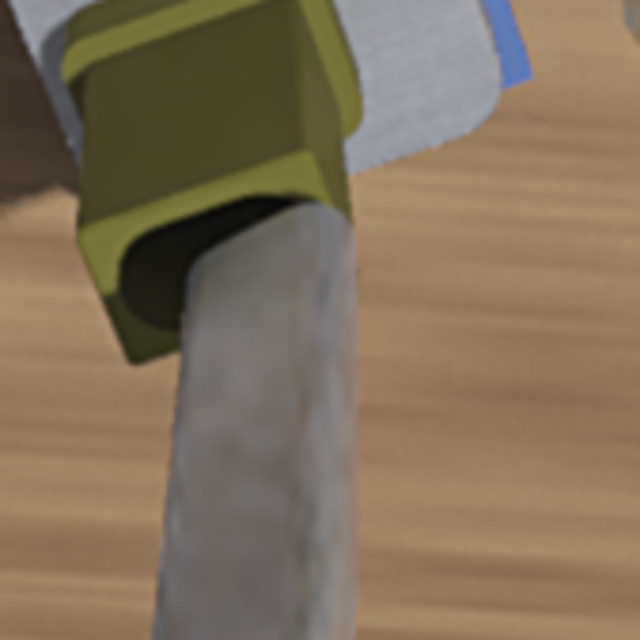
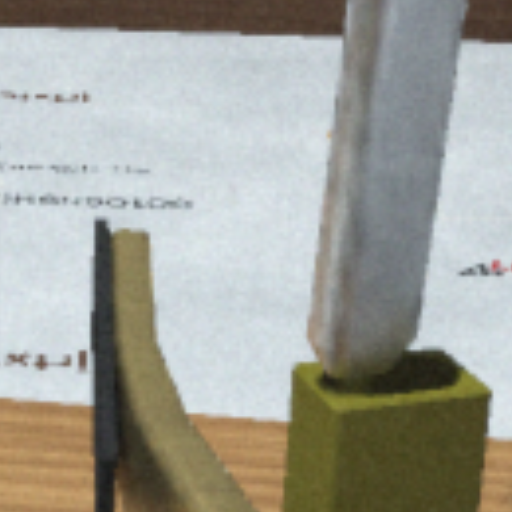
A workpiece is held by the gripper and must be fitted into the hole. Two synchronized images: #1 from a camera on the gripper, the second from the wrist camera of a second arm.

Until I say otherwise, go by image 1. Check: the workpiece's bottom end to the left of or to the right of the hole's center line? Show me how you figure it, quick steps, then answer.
Leading end at [273, 245], hole at [218, 262]
Gap along the axis ≈ 1.6 mm
Pushed straight in, it lands at [272, 236]
Its miss has a component of 55.4 px to the right
Scale that way ≈ 13.4 px/mm
Offset = 55.4 / 13.4 = 4.1 mm
Answer: right
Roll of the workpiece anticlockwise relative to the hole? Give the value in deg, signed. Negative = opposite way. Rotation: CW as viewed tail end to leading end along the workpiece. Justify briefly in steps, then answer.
Across its leading end, its midline runs from [226, 268] to [320, 221]
Matched to the hole, that would run from [223, 261] to [323, 228]
So it's rolled about 9° anticlockwise
Answer: +9
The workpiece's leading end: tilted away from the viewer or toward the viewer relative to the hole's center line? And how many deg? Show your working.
If it were straight, the workpiece would be seen about 23° from end-on
It's seen about 23° from end-on
Its tail end leans 23 - 23 = 0°
Answer: 0 degrees
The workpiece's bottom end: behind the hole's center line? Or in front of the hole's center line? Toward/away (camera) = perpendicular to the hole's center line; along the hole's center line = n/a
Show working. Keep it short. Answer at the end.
Image 1: leading end at [273, 245], hole at [218, 262]
Image 2: leading end at [357, 369], hole at [391, 375]
Let g be the gap along the axis, d the offset away from image 1's camera, and s the offset to the right in image 1
s ≈ 4.1 mm
In image 1 it looks -1.2 mm out along the axis: 0.39 g + 0.92 d - 0.02 s = -1.2
In image 2 it looks 0.3 mm out along the axis: 0.91 g + 0.4 d - 0.08 s = 0.3
Solving: g = 1.5 mm, d = -1.9 mm
Answer: in front
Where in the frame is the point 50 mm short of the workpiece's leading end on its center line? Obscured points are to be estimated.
[257, 560]
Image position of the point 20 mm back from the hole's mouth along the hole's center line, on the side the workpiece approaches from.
[221, 377]
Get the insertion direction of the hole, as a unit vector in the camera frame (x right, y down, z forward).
[-0.04, -0.50, 0.86]
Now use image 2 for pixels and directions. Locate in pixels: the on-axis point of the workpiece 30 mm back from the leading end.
[393, 104]
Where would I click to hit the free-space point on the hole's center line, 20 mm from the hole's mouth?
[407, 203]
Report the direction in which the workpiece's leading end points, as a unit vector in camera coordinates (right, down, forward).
[-0.08, 0.95, 0.31]
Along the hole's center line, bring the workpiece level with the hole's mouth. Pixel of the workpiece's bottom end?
[356, 382]
